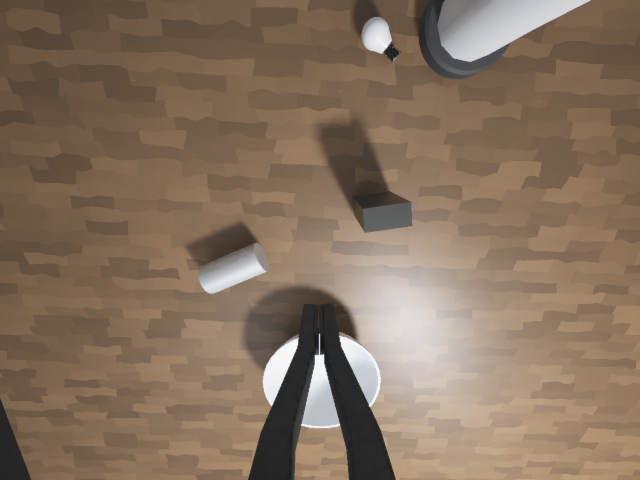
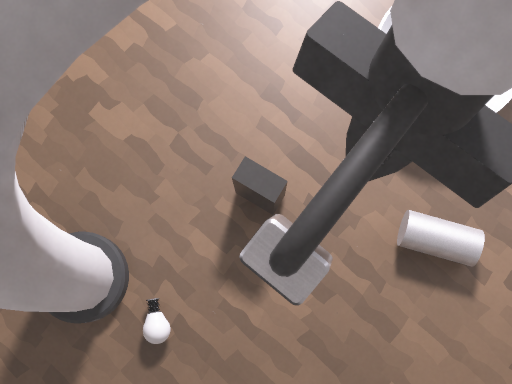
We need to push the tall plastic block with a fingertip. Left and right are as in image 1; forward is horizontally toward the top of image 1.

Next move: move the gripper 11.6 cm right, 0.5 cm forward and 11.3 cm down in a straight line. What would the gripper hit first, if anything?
Nothing
